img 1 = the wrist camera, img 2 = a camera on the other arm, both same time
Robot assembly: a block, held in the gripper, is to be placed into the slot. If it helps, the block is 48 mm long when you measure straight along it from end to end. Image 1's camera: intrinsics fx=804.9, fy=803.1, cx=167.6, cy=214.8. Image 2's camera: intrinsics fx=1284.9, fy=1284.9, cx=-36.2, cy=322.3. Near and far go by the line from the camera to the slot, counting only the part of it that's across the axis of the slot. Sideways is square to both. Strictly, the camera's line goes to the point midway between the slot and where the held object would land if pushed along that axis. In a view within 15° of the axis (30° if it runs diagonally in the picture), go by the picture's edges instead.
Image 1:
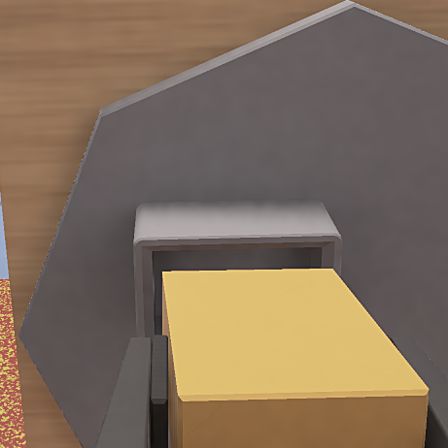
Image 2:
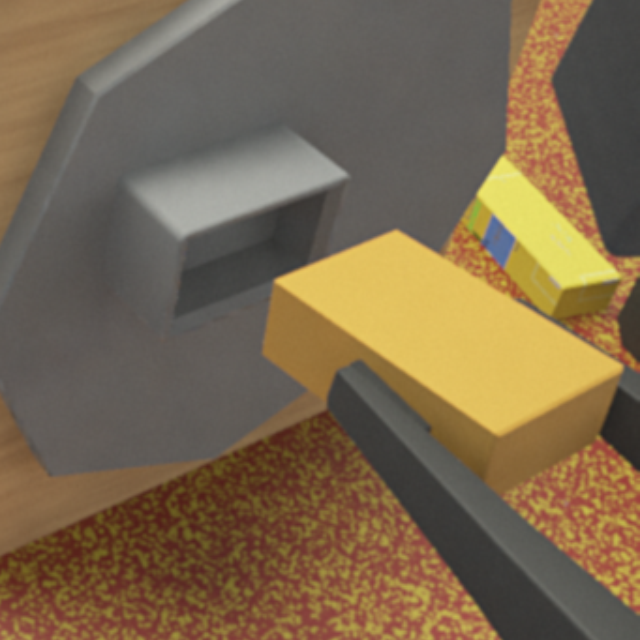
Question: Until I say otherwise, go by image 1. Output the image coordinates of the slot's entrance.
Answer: (237, 299)
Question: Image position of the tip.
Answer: (246, 312)
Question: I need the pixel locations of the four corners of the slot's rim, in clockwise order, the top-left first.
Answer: (151, 255), (324, 251), (319, 341), (154, 345)
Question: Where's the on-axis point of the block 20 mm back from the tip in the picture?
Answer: (264, 359)
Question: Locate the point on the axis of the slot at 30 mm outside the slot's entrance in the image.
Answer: (253, 380)
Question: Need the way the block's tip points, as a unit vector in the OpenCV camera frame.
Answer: [-0.05, -0.24, 0.97]
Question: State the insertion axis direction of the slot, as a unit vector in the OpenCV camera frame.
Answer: [-0.01, -0.35, 0.94]
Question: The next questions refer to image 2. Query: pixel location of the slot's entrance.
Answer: (257, 260)
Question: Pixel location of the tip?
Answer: (327, 290)
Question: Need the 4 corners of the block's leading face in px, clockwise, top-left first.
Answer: (274, 280), (391, 232), (376, 299), (262, 349)
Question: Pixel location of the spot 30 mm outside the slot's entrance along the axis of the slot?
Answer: (363, 356)
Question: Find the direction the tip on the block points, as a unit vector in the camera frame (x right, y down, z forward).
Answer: [-0.53, -0.50, 0.68]
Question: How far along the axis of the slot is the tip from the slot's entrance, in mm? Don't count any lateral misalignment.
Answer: 18.3 mm
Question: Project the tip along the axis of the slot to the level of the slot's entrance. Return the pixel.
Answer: (263, 233)
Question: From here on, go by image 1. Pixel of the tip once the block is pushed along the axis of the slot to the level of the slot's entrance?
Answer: (237, 269)
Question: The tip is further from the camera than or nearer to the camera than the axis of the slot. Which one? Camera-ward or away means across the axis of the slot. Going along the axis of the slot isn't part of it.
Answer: nearer
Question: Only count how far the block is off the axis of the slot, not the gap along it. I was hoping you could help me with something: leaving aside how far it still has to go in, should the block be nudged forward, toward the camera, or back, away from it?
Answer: back
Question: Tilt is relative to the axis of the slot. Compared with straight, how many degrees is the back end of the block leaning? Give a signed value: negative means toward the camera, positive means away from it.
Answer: -6°
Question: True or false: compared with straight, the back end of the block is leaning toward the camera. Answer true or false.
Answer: true
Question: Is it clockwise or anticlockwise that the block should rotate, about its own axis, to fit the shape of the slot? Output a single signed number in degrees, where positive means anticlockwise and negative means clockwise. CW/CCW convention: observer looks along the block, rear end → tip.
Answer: +1
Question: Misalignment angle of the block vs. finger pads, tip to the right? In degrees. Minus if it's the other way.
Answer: -3
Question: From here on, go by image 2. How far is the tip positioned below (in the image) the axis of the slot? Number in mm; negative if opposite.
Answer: -4.4
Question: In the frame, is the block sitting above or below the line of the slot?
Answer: Above
